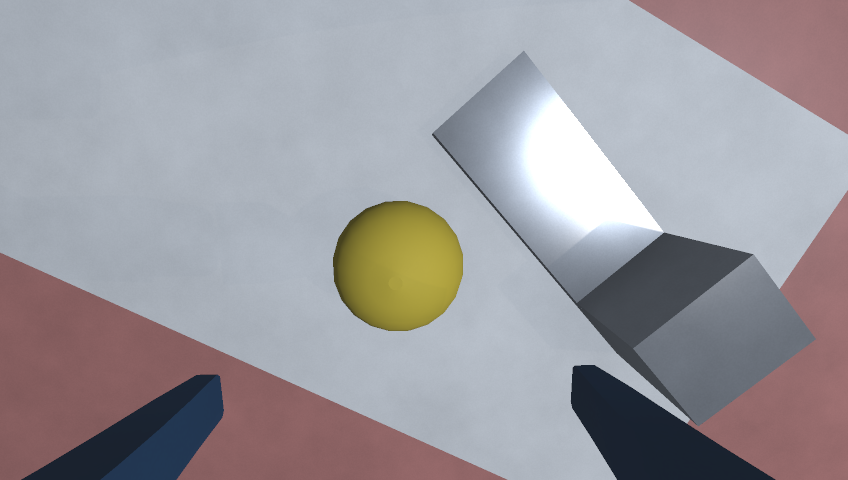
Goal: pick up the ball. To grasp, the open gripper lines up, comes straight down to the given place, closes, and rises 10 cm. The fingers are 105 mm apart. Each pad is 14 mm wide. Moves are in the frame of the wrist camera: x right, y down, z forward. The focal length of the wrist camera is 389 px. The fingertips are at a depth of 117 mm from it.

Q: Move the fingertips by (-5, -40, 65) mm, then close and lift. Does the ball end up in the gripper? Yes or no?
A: Yes

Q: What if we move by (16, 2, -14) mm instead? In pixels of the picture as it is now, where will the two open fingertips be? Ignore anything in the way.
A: (255, 423) and (651, 412)

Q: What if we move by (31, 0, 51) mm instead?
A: (356, 346) and (599, 341)
